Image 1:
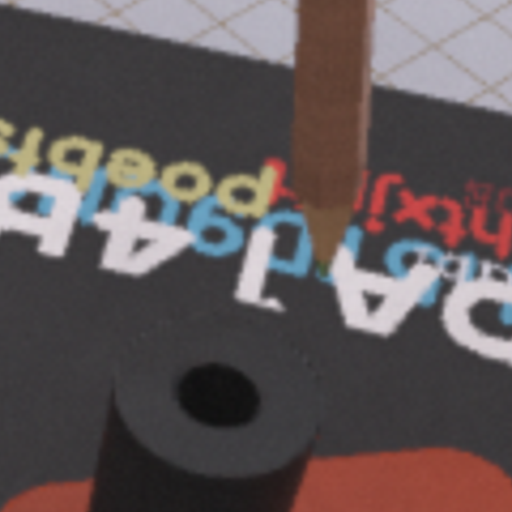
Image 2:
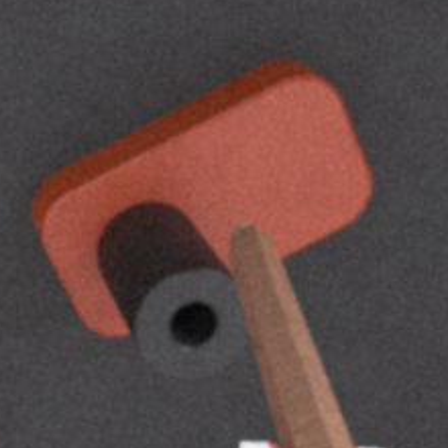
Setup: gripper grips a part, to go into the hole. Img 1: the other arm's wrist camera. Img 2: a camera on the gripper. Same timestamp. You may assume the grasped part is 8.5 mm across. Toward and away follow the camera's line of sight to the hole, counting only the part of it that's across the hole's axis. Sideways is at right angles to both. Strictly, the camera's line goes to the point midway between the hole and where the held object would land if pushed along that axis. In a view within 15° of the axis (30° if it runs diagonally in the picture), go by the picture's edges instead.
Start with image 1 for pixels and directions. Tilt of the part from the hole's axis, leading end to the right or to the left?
Right

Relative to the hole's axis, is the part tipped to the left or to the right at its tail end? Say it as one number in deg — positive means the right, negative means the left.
-10

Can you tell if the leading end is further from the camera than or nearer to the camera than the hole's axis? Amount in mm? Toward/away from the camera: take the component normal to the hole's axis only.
Further, 21.4 mm

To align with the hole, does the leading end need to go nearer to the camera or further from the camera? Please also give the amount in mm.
Nearer, 21.4 mm

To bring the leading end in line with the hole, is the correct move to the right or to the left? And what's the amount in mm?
Left, 7.9 mm
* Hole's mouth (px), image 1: (219, 391)
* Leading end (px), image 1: (324, 276)
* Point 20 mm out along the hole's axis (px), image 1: (249, 277)
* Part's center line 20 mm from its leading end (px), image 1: (329, 151)
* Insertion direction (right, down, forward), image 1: [0.01, 0.61, 0.79]
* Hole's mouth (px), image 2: (194, 326)
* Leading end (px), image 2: (241, 222)
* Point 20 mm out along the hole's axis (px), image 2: (220, 367)
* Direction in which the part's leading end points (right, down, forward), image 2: [0.07, -0.40, 0.91]
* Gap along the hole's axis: 0.2 mm
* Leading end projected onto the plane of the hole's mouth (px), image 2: (241, 222)
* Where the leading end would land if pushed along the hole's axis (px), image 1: (323, 277)

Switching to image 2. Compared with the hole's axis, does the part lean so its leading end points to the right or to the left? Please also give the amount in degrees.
Right, 10 deg

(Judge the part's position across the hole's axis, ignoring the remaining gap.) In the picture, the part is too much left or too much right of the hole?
Too much right

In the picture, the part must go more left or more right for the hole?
More left

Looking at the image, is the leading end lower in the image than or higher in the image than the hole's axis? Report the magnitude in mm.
Higher, 21.4 mm
